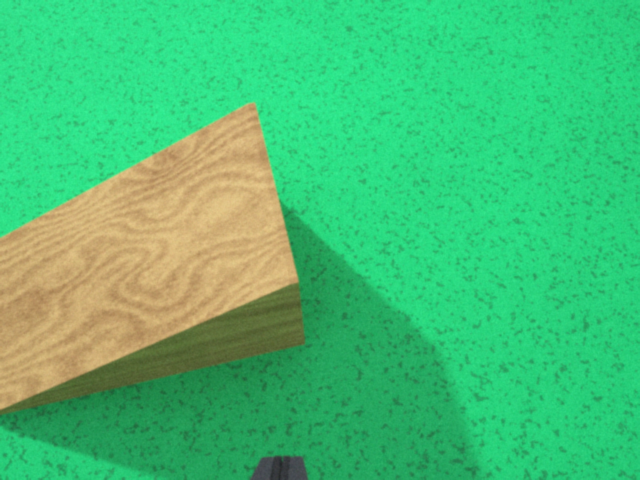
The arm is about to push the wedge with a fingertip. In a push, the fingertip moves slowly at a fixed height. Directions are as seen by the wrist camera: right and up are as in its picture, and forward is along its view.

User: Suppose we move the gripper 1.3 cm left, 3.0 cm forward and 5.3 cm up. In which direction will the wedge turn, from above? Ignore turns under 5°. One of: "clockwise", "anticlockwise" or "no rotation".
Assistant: anticlockwise

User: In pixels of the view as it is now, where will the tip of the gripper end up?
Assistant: (242, 230)

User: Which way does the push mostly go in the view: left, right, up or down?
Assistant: up

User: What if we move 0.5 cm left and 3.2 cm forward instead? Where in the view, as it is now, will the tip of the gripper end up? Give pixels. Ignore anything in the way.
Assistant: (271, 421)

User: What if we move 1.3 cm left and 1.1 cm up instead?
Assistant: (223, 416)

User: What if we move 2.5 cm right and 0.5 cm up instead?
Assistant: (394, 441)
